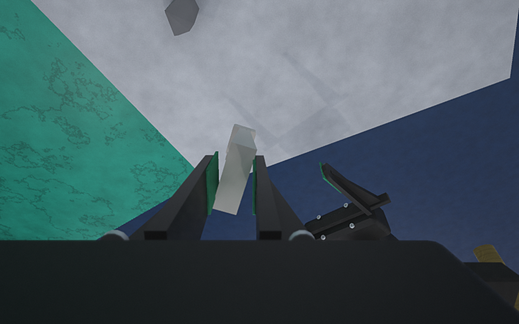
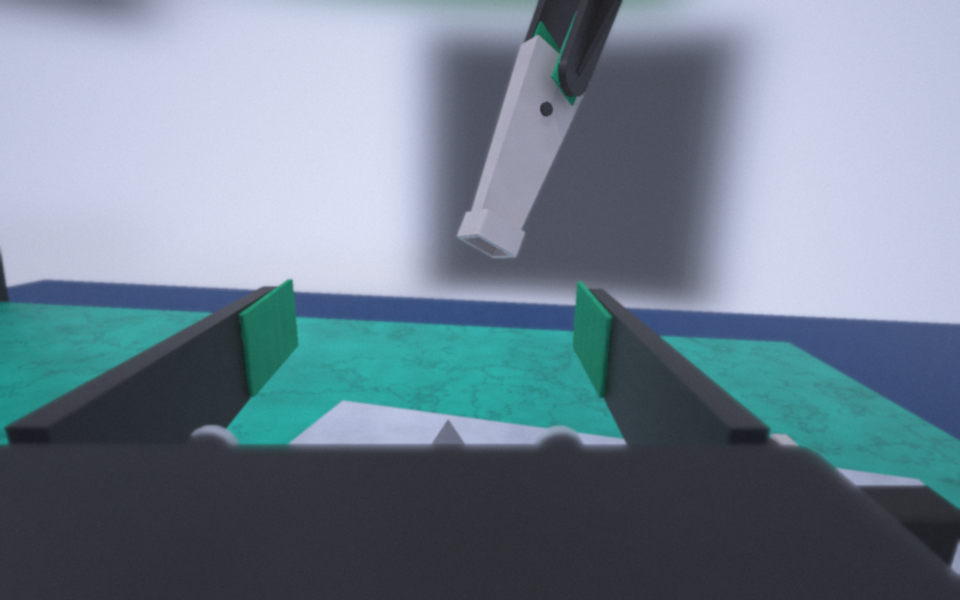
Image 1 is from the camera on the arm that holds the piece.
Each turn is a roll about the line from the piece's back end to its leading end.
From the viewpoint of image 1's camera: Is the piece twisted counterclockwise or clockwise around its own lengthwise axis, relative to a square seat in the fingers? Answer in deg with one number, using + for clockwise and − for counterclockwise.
+17
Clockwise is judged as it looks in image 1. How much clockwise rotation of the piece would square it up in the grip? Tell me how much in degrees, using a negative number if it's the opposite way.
-17
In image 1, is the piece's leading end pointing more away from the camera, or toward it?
away
